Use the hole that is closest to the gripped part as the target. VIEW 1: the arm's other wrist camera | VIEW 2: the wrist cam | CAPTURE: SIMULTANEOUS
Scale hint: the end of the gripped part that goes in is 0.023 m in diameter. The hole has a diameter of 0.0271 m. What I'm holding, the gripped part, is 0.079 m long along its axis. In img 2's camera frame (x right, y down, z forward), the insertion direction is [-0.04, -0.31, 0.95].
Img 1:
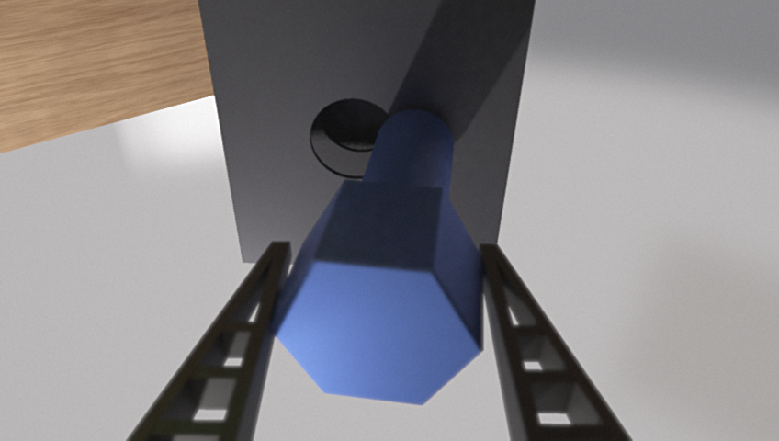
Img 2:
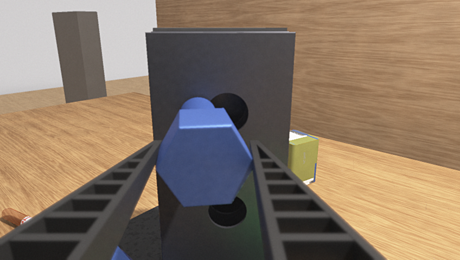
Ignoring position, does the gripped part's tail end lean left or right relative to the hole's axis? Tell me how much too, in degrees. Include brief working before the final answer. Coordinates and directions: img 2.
Tip at [198, 115]
50 mm back along its center line: [202, 142]
If it were straight, that would be at [192, 142]
The difference has a component of 10.2 px right
At about 2.08 px/mm, that's 10.2 / 2.08 = 4.9 mm
Its tail end leans asin(4.9 / 50) = 6° that way, so its tip points left
=> right, 6°
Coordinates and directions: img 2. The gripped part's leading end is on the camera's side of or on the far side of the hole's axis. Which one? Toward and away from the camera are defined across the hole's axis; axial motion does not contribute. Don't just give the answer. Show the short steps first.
Img 2: tip at [198, 115], hole at [227, 113]
Img 1: tip at [415, 145], hole at [354, 140]
Let g be the gap along the axis, d the offset away from img 2's camera, and s the offset to the right in img 2
s ≈ -18.3 mm
In img 2 it looks -1.1 mm out along the axis: 0.26 g + 0.95 d + 0.16 s = -1.1
In img 1 it looks -2.3 mm out along the axis: 0.46 g - 0.88 d + 0.12 s = -2.3
Solving: g = 2.3 mm, d = 1.3 mm
=> far side
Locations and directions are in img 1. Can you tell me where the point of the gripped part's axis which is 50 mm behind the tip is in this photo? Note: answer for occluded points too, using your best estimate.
[392, 245]
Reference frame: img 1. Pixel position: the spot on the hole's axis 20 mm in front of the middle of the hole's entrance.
[347, 173]
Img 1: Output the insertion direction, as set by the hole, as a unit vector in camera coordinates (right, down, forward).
[0.04, -0.57, 0.82]
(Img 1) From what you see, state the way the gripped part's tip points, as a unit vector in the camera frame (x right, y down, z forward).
[0.14, -0.56, 0.82]
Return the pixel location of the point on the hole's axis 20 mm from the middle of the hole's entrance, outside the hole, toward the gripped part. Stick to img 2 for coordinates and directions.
[228, 122]
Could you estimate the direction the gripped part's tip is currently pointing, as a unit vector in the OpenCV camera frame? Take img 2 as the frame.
[-0.14, -0.31, 0.94]
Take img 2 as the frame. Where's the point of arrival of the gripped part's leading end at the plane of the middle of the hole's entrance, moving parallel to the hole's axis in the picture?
[198, 114]
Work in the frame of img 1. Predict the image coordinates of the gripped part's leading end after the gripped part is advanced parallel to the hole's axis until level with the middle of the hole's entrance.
[415, 142]
